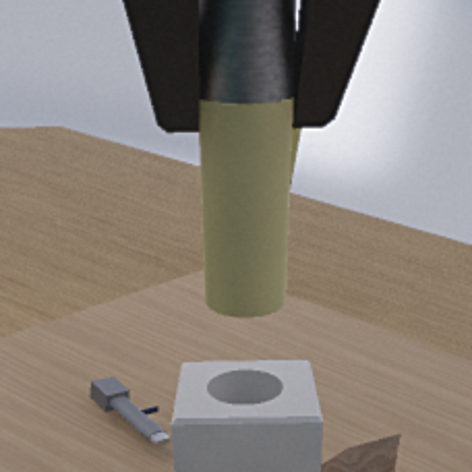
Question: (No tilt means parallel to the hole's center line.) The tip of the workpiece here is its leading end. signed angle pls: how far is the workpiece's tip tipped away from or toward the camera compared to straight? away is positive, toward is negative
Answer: +6°
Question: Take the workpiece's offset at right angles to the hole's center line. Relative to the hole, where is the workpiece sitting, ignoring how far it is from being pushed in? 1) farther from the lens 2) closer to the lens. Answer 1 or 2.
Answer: 2
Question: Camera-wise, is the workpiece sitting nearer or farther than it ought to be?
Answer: nearer
